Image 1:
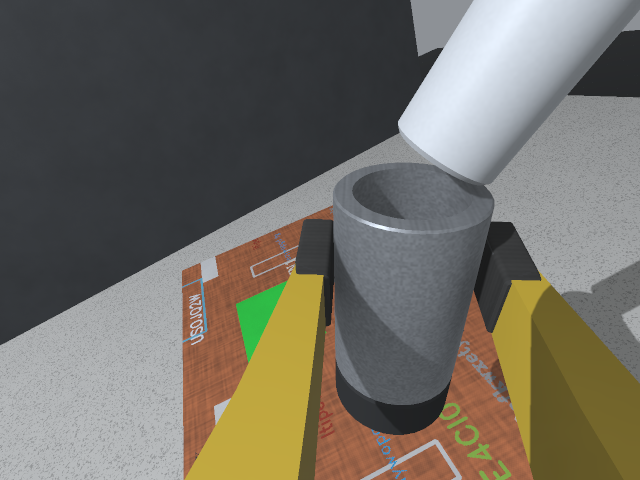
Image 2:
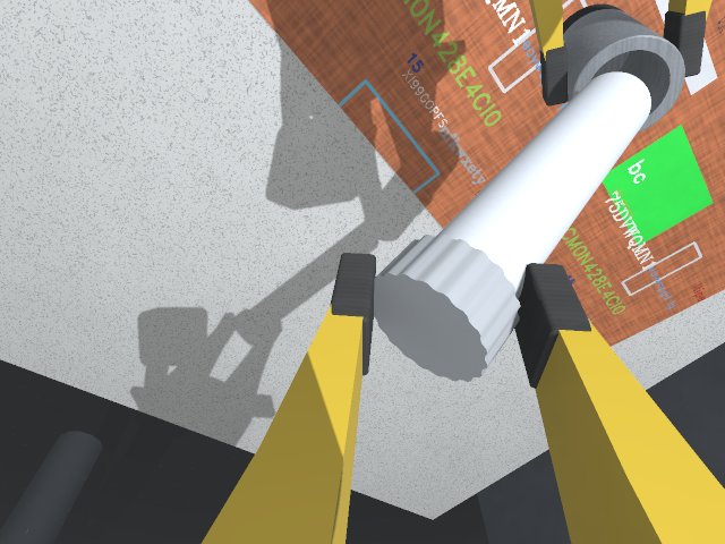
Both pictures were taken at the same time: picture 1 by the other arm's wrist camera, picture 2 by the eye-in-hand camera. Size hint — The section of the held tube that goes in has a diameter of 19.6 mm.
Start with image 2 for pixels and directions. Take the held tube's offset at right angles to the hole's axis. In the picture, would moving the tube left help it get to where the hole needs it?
No
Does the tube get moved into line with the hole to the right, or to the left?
right
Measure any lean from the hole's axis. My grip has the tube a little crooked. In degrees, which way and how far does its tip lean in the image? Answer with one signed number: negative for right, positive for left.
-27°
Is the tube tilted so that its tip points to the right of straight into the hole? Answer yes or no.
yes
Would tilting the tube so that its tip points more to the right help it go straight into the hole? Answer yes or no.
no
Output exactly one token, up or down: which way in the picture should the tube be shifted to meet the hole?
up
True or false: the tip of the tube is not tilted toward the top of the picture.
False
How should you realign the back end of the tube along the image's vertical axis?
Tilt it up
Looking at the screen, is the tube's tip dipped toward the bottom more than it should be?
No
